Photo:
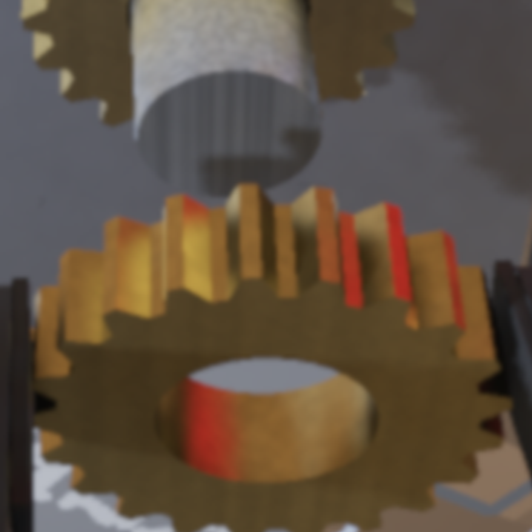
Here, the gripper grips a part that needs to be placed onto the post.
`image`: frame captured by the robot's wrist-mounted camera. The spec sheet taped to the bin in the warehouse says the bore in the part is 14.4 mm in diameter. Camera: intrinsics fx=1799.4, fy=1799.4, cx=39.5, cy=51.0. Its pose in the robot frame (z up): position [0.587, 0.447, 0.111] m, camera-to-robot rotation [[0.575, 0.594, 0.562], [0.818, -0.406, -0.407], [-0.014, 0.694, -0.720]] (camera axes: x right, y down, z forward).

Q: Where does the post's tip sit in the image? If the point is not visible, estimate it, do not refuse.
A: (229, 135)

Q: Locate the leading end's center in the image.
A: (261, 332)

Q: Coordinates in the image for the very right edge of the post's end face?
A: (322, 128)

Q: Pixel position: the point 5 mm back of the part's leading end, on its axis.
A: (264, 396)

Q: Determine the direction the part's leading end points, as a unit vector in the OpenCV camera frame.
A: [0.05, -0.72, 0.70]

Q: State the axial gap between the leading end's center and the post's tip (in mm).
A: 16.3 mm

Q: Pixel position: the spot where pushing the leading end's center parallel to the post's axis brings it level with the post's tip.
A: (245, 153)

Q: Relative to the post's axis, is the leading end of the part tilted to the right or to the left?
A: right

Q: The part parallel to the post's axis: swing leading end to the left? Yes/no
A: yes

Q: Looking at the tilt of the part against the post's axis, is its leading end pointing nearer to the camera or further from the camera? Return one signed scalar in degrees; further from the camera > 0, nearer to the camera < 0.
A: -2

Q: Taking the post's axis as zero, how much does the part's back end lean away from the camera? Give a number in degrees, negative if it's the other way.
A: 2

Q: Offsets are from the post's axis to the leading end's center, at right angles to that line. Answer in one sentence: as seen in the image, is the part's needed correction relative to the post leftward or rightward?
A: Its needed correction is leftward.

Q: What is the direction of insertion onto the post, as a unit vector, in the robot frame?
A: [0.00, 0.00, -1.00]

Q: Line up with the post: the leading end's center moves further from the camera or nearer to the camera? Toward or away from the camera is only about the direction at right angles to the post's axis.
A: nearer

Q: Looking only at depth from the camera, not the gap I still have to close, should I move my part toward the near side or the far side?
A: Toward the near side.

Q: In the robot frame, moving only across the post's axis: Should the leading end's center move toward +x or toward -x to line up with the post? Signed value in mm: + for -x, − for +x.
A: 2.2

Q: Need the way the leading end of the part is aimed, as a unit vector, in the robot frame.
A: [-0.01, 0.05, -1.00]
